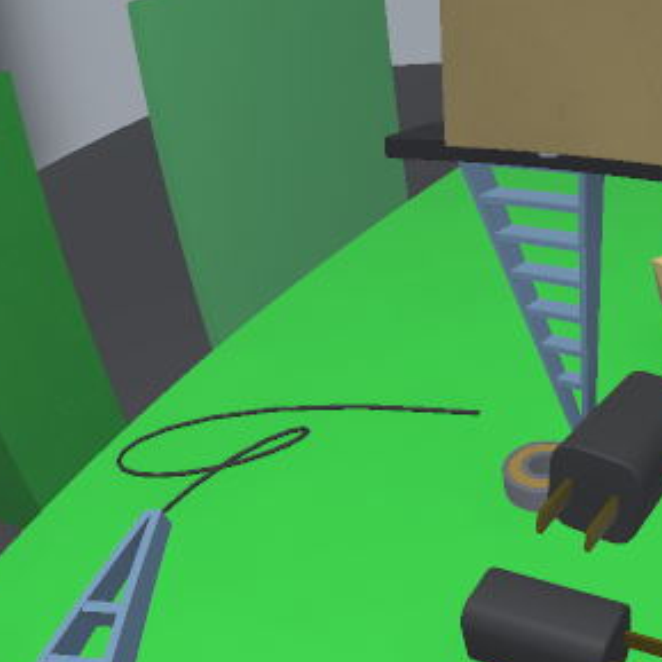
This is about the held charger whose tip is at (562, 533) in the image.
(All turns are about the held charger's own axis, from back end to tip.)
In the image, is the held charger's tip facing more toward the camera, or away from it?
toward
